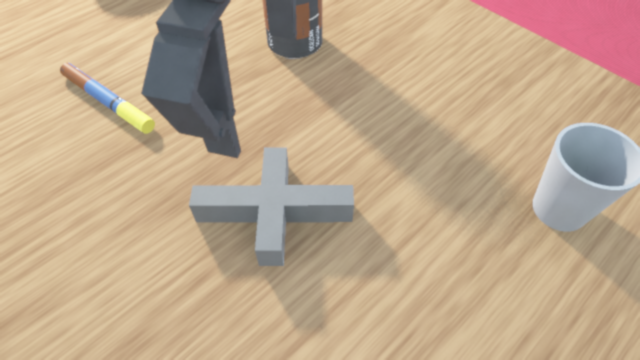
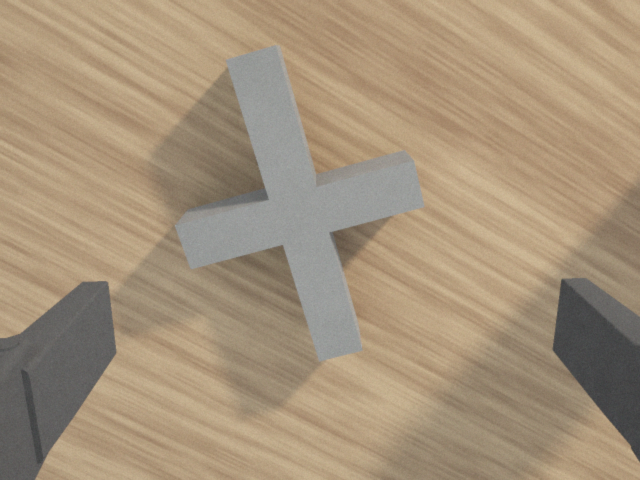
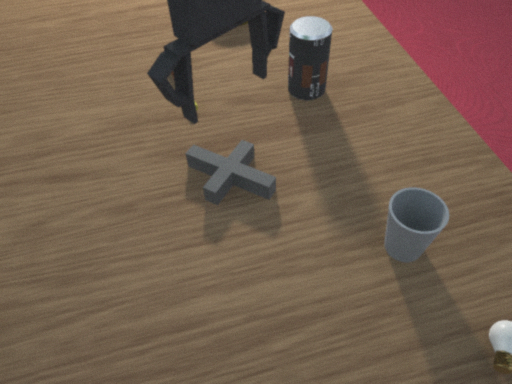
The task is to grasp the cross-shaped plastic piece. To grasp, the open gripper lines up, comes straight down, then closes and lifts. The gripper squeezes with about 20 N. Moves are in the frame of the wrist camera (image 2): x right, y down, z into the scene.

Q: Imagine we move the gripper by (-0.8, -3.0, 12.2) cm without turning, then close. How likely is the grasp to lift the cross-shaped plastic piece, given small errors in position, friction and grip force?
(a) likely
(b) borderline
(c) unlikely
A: c

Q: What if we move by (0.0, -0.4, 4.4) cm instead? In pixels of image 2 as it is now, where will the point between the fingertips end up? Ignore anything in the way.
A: (331, 288)

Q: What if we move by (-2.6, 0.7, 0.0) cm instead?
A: (229, 344)

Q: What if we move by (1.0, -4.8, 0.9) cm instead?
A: (371, 131)
